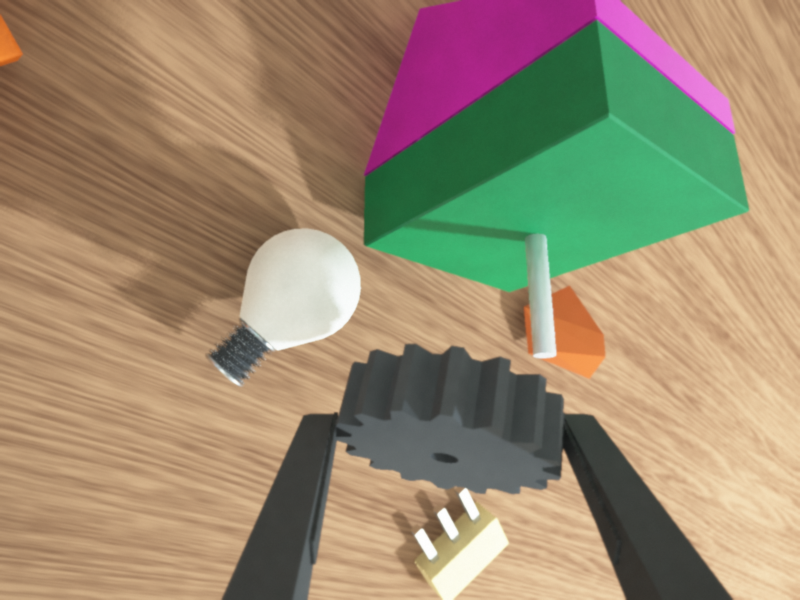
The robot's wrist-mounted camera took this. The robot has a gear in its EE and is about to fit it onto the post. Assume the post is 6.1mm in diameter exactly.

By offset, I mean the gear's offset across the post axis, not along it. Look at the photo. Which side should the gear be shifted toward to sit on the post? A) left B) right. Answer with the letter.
B

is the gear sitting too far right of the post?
no

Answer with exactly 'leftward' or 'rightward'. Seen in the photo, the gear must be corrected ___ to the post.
rightward

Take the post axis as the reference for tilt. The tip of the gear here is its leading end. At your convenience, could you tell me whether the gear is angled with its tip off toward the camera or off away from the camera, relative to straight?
Away

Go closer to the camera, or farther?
Farther.

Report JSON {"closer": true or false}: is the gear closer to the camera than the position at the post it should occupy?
{"closer": true}

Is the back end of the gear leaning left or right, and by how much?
Left, 9°

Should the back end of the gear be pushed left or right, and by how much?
Right, 9°

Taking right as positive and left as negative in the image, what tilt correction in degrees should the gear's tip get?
-9°
